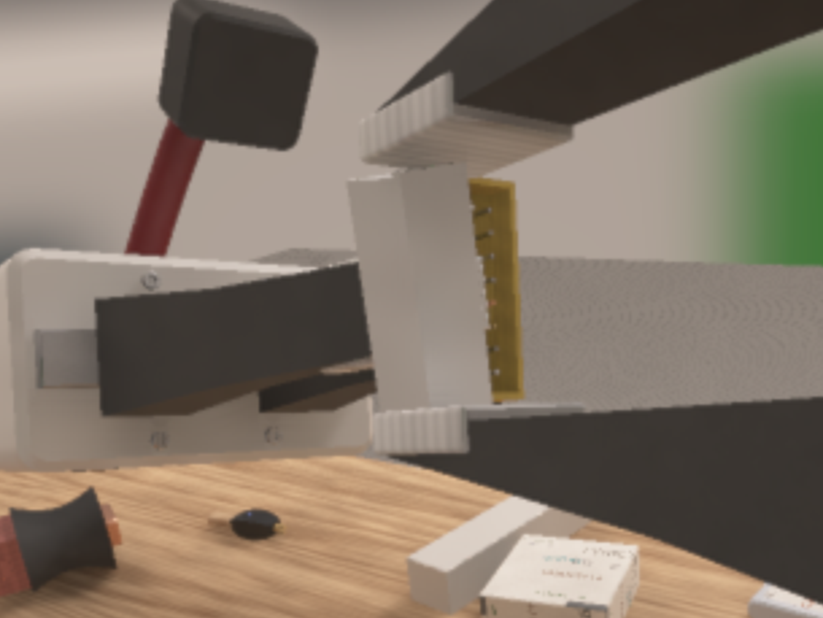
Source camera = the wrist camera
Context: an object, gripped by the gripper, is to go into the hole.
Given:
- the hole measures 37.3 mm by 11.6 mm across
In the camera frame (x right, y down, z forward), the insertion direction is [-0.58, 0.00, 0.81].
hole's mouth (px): (489, 289)
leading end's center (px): (392, 295)
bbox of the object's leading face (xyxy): [345, 171, 435, 414]
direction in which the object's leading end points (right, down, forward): [-0.58, -0.20, 0.79]
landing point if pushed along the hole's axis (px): (367, 302)
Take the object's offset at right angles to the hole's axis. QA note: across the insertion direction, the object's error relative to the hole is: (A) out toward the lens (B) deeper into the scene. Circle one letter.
A
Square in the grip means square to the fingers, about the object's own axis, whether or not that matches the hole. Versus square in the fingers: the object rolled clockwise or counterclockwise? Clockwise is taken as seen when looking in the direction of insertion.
counterclockwise
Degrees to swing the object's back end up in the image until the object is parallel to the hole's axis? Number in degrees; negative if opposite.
+11
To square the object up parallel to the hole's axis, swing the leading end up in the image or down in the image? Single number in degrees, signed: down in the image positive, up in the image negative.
+11
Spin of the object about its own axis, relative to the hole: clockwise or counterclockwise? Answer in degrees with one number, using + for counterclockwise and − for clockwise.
+13
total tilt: 11 deg
